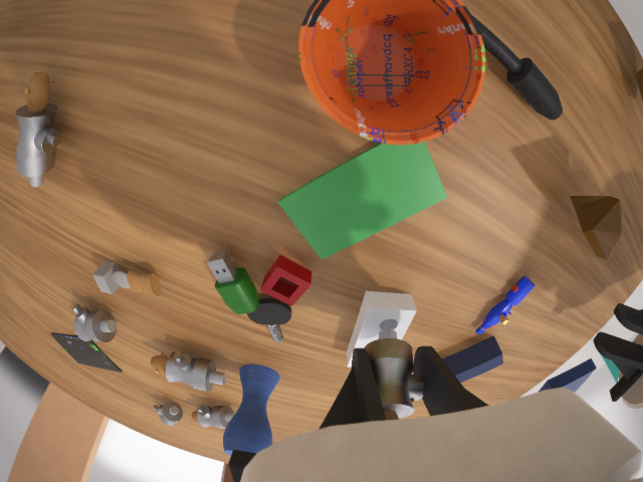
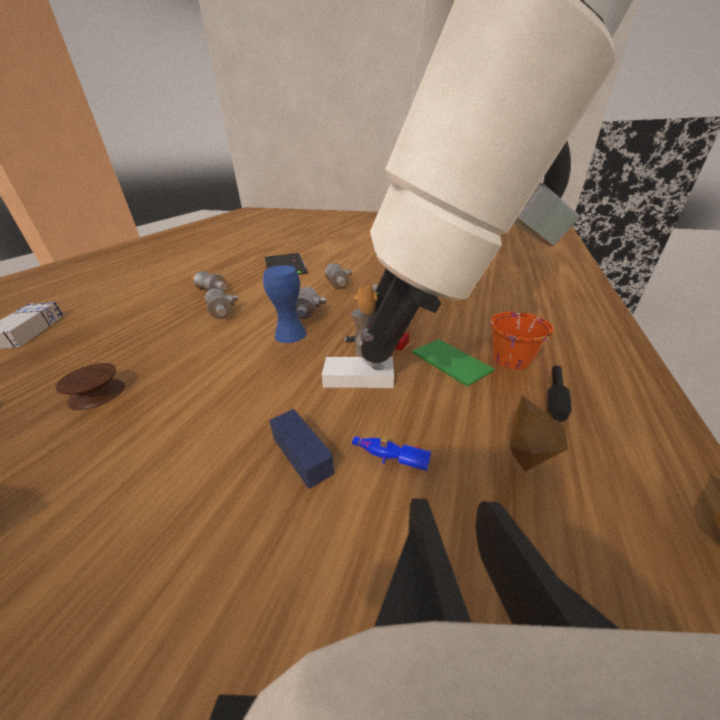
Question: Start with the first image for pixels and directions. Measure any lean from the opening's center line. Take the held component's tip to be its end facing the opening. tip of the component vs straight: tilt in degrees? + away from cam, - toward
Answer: -2°

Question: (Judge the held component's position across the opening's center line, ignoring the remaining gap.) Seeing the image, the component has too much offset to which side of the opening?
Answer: The left

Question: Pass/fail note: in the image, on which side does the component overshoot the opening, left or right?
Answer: Left

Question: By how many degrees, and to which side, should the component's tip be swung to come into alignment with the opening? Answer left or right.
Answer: 8 degrees, left

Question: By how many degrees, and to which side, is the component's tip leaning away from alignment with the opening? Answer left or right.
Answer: 8 degrees, right

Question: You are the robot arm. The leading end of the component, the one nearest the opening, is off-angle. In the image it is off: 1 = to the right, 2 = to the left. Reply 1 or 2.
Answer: 1

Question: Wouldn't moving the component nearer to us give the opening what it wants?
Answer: Yes

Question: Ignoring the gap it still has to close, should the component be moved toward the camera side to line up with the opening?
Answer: Yes
